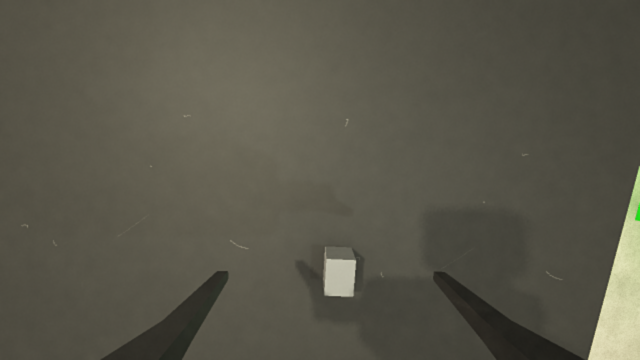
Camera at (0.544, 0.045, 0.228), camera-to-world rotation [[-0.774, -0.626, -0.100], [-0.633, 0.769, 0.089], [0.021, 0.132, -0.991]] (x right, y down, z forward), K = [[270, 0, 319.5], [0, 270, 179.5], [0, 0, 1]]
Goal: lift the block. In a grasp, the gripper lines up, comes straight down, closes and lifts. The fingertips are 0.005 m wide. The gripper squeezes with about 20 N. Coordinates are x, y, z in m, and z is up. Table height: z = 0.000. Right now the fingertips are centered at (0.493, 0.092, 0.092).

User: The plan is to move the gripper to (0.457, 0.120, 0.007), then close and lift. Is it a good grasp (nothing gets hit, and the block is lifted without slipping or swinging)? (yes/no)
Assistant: yes

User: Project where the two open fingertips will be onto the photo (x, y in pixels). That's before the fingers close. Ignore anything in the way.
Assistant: (273, 275) and (399, 276)
